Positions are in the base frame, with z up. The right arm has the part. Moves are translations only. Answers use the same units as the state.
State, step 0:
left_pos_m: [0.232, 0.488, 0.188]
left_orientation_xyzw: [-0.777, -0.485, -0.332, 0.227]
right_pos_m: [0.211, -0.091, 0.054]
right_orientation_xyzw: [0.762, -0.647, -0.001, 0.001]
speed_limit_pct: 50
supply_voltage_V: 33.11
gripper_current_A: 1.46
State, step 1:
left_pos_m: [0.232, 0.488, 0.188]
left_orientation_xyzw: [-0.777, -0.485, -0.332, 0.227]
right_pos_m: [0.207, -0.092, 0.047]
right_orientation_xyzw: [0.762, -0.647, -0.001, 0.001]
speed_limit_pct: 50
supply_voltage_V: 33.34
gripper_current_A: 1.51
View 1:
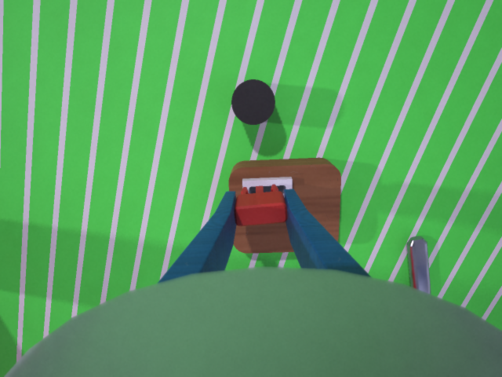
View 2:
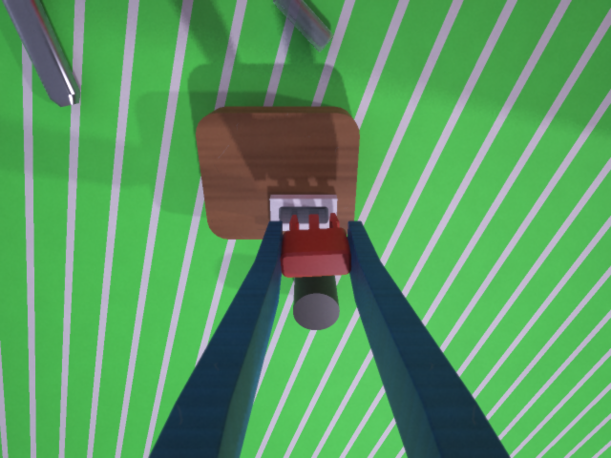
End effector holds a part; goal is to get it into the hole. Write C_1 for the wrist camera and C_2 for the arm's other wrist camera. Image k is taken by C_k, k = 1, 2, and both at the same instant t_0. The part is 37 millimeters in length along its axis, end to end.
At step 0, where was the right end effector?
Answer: [0.211, -0.091, 0.054]
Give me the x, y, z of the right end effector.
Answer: [0.207, -0.092, 0.047]
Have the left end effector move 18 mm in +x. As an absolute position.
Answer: [0.250, 0.488, 0.188]
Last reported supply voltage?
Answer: 33.34 V
